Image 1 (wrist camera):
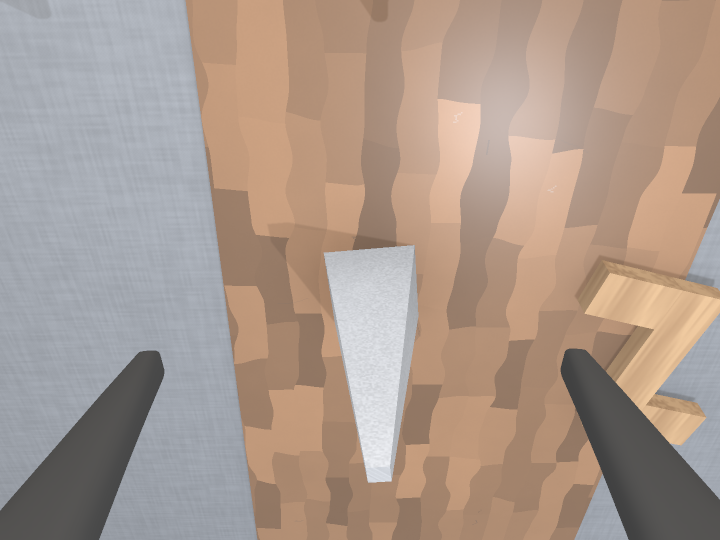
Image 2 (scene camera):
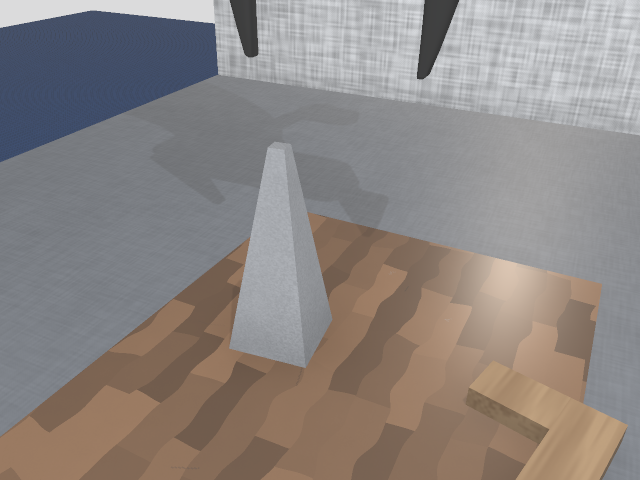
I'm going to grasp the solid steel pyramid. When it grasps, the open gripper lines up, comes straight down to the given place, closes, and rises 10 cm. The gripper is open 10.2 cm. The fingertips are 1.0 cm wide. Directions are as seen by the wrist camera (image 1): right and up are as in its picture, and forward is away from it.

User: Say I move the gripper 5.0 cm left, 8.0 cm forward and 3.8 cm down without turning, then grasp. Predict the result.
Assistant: A finger hits the solid steel pyramid on the way in.

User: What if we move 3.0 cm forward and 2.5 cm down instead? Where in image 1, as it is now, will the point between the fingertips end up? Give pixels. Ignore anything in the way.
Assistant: (361, 426)

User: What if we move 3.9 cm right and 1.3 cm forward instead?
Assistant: (500, 353)
